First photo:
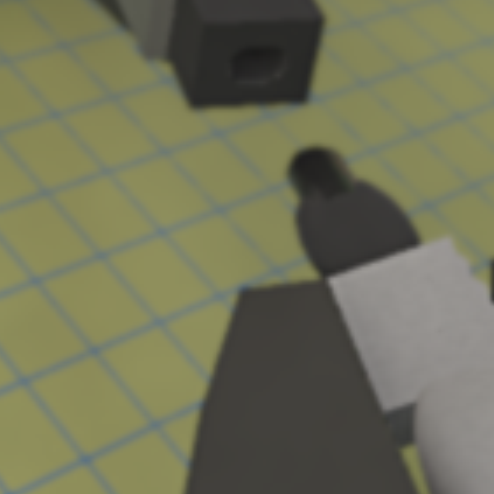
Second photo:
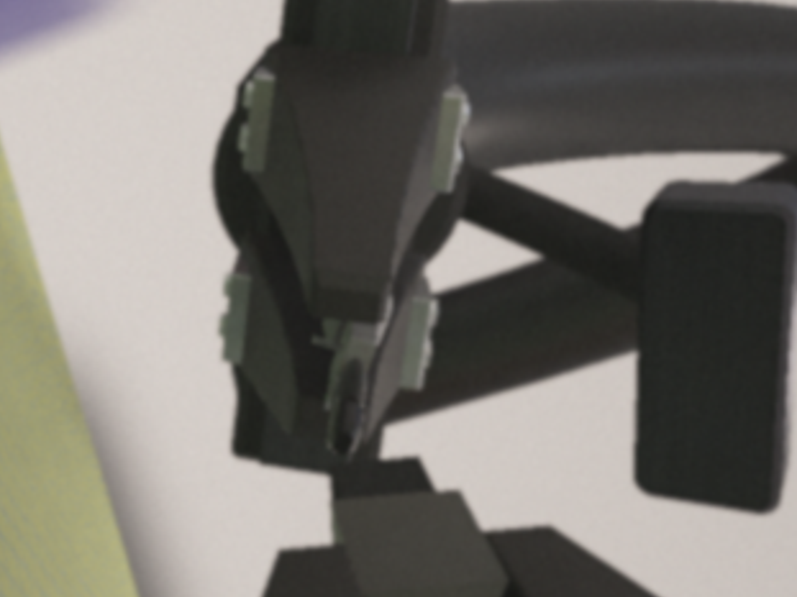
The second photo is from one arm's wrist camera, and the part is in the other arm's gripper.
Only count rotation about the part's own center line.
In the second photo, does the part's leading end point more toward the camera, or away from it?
Toward
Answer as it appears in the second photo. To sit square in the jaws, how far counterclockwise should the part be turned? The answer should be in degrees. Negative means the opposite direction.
11
